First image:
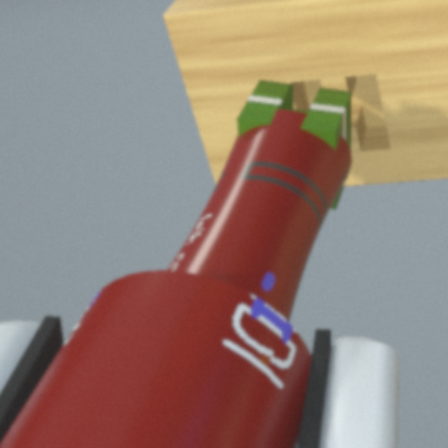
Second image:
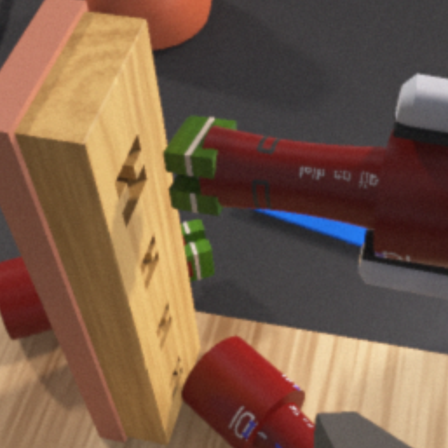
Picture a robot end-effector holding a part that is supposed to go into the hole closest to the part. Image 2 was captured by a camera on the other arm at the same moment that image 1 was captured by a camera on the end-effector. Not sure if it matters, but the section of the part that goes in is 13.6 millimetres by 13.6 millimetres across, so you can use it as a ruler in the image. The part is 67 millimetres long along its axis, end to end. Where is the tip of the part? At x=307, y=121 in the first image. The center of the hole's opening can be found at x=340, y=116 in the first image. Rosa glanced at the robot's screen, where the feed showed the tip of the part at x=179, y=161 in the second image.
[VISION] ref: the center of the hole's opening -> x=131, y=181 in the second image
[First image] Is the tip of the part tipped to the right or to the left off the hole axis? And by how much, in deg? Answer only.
right, 3°
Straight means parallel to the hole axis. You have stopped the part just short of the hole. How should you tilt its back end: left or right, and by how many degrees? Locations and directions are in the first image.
Right, 3°
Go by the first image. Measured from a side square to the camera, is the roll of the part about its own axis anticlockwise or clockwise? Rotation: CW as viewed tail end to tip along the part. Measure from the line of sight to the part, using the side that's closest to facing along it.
anticlockwise
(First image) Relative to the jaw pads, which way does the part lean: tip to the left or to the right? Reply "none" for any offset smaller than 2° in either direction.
right
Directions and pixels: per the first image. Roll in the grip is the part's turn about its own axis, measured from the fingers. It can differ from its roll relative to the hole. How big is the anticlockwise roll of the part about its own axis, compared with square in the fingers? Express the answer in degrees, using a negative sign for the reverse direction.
1
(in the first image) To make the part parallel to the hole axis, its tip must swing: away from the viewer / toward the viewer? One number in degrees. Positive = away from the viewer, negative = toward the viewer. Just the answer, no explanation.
5
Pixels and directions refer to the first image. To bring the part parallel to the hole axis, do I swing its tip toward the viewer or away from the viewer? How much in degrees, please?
away, 5°
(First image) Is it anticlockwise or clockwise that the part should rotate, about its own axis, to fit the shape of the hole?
anticlockwise
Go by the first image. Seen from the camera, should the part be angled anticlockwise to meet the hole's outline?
Yes
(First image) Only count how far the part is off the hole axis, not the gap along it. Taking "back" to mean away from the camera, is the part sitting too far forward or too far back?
too far forward
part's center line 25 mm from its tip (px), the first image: x=252, y=240
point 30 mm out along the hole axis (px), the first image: x=304, y=239
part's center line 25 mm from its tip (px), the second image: x=299, y=178
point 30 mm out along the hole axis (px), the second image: x=276, y=205
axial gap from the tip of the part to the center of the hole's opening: 8.9 mm
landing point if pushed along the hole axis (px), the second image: x=137, y=155
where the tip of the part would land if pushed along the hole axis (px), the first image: x=318, y=91
